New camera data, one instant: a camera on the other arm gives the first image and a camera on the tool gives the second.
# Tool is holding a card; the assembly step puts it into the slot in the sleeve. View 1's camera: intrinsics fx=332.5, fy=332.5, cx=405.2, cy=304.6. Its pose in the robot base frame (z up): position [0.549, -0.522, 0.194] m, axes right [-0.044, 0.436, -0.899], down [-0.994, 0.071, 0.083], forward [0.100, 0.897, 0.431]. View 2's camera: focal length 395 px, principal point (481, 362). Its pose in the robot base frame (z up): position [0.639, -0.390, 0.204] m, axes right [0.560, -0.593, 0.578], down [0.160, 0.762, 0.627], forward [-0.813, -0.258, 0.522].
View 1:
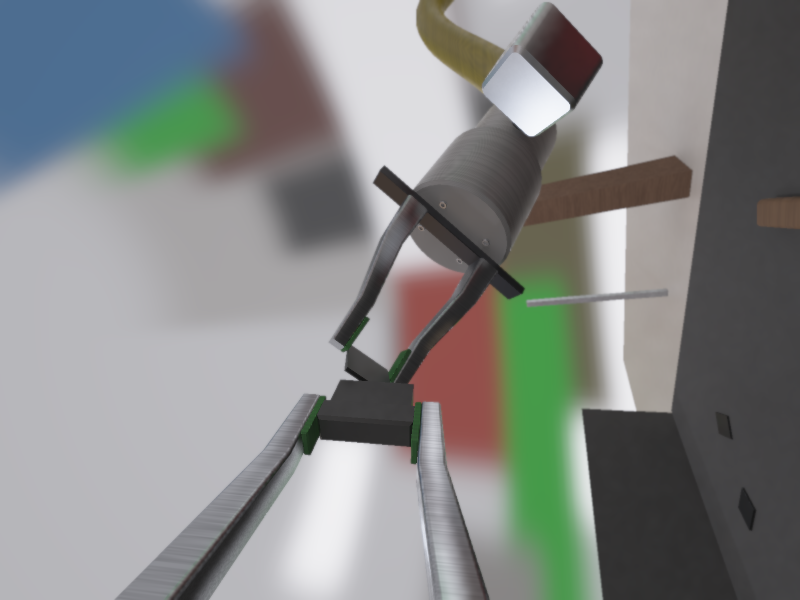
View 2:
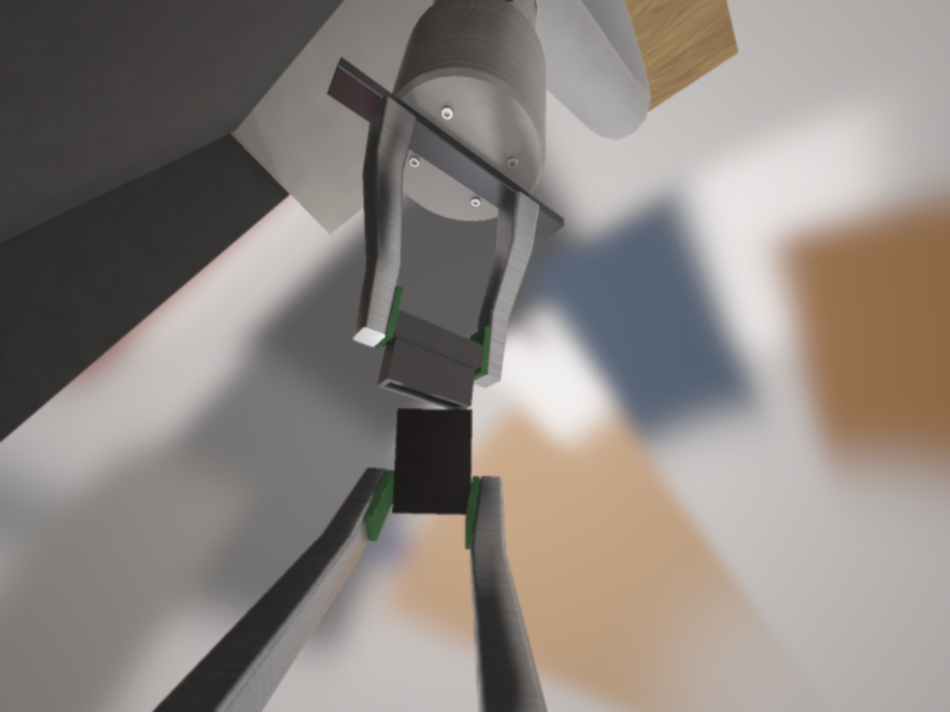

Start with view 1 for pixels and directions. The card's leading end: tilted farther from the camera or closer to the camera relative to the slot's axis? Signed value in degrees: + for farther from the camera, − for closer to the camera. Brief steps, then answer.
Leading end at (369, 384)
30 mm back along its center line: (367, 359)
If it were straight, that would be at (381, 348)
The difference has a component of 13.1 px farther from the camera
At about 1.7 px/mm, that's 13.1 / 1.7 = 7.7 mm
Its rear end leans asin(7.7 / 30) = 15° that way, so its leading end points closer to the camera
Answer: -15

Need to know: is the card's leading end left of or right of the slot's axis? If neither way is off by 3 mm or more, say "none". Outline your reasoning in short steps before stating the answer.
Leading end at (369, 384), slot at (376, 390)
Gap along the axis ≈ 3.0 mm
Pushed straight in, it lands at (367, 389)
Its miss has a component of 9.0 px left
Scale that way ≈ 2.45 px/mm
Offset = 9.0 / 2.45 = 3.7 mm
Answer: Left

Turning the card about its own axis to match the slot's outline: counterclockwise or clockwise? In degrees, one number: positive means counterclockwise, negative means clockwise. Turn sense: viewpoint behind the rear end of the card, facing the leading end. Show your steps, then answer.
Across its leading end, its midline runs from (345, 368) to (391, 399)
Matched to the slot, that would run from (339, 386) to (397, 383)
So it's rolled about 38° counterclockwise
Answer: -38

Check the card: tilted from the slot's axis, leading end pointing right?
Yes
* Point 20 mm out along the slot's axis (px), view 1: (384, 363)
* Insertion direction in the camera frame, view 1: [-0.10, 0.38, -0.92]
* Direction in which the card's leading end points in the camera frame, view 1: [0.13, 0.19, -0.97]
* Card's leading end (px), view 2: (435, 408)
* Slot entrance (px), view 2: (425, 396)
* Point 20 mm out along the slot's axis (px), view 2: (416, 459)
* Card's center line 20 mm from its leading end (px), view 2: (432, 473)
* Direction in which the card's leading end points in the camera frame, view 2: [0.01, -0.99, 0.17]
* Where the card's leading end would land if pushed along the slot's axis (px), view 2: (436, 400)
